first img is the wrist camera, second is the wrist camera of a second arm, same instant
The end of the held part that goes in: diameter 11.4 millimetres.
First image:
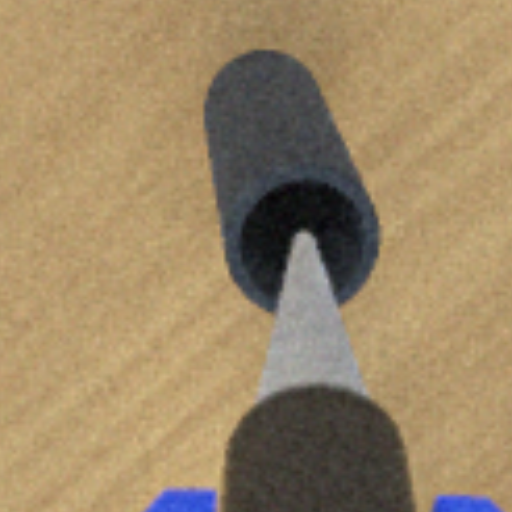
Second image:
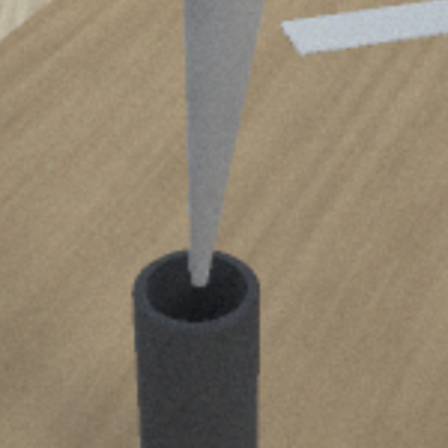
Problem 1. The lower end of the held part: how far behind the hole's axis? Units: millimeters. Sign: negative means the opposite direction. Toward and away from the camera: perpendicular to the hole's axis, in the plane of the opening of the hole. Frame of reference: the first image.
-1

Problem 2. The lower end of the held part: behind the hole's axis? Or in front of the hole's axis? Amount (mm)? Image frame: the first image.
In front, 1 mm

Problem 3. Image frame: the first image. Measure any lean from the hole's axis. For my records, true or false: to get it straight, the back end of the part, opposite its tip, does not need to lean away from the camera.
False

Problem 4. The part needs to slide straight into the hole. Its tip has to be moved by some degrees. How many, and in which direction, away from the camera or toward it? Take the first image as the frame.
1.9 degrees, toward the camera.

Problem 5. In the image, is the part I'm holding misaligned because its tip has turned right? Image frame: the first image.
Yes

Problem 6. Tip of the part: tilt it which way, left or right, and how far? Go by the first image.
4.8° to the left
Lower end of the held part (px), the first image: (304, 242)
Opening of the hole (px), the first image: (302, 244)
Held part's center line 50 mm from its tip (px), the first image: (314, 453)
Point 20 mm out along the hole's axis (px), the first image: (323, 312)
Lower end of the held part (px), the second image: (198, 281)
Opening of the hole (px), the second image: (196, 287)
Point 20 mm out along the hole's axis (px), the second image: (193, 169)
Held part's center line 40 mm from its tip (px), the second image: (221, 23)
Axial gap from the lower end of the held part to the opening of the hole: 2 mm
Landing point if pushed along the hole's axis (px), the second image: (199, 290)
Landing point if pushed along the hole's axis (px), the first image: (302, 236)
